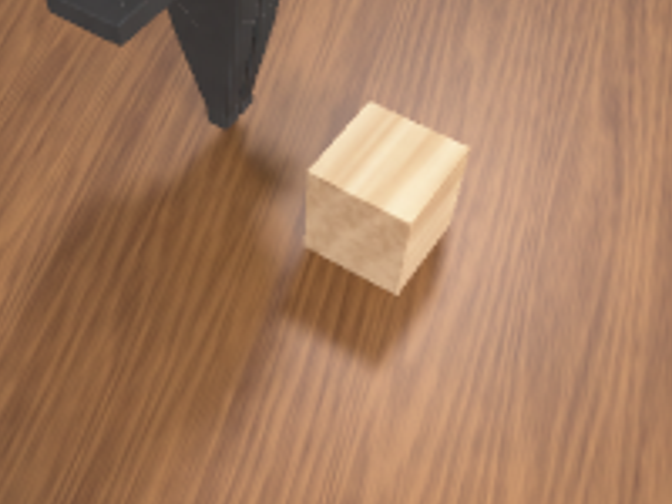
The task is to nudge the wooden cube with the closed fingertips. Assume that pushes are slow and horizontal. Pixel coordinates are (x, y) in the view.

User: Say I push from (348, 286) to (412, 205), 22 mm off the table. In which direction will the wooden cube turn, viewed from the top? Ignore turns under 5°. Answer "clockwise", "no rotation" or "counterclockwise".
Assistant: counterclockwise

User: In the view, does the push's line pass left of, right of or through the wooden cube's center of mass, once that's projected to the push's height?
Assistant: Right of it

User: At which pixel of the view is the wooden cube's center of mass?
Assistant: (383, 199)

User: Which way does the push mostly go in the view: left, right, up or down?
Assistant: up
